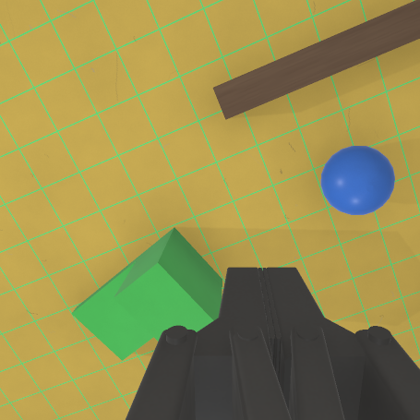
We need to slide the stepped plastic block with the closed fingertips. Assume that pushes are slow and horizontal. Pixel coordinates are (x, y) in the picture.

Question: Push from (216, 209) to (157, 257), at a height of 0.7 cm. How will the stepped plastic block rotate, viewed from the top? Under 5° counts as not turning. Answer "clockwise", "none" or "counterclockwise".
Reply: counterclockwise
